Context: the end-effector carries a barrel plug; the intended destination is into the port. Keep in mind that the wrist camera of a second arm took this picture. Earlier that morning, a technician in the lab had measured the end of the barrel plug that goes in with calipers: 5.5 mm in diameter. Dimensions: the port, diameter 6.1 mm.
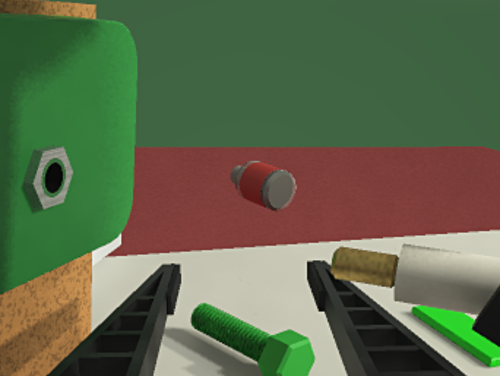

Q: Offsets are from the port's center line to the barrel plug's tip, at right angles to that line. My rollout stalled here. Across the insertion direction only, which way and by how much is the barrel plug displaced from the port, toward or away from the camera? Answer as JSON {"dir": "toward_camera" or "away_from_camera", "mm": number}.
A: {"dir": "toward_camera", "mm": 2.0}
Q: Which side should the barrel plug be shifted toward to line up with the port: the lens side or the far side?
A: the far side
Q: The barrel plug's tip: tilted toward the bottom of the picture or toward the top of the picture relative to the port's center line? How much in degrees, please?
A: 2° down
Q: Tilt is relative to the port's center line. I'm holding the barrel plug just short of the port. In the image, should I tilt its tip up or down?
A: Up
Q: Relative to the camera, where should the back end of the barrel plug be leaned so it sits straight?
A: Toward the camera
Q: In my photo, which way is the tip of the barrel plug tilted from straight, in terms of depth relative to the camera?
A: Toward the camera
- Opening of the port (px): [53, 177]
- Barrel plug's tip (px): [333, 261]
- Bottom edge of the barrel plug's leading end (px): [331, 273]
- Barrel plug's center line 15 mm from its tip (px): [423, 276]
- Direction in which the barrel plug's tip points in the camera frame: [-0.95, -0.16, 0.29]
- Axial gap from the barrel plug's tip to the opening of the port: 58.5 mm
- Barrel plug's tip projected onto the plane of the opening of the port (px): [42, 203]
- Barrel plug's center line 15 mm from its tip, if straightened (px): [422, 279]
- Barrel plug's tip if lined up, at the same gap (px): [342, 231]
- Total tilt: 3°
